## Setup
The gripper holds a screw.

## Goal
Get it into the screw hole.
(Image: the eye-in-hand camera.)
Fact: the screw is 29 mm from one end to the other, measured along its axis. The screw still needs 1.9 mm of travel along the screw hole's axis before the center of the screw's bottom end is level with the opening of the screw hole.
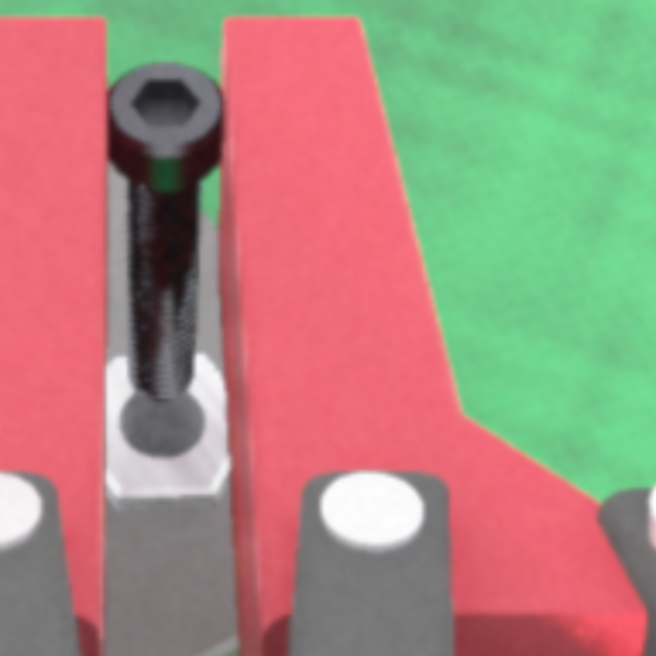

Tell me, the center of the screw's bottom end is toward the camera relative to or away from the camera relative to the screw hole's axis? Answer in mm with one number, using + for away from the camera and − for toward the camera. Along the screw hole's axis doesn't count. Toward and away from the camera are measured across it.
2.6

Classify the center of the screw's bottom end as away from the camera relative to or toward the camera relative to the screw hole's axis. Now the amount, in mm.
away, 2.6 mm
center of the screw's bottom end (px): (160, 373)
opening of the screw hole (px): (162, 420)
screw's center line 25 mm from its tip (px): (164, 148)
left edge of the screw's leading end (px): (126, 373)
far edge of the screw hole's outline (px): (162, 383)
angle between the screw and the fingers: 73 degrees
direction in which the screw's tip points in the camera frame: [0.00, 0.72, 0.70]
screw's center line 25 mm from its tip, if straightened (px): (164, 148)
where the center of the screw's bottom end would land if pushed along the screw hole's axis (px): (160, 389)
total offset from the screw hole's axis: 2.6 mm
